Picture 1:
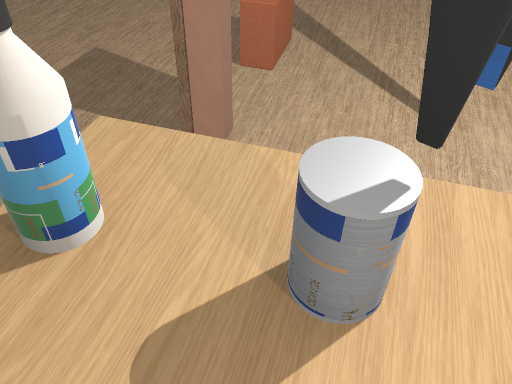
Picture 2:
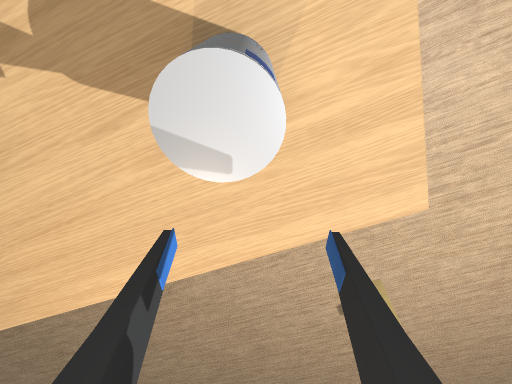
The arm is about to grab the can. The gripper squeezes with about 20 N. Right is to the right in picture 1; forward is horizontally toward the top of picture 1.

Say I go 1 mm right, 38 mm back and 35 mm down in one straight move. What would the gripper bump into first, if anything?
Nothing
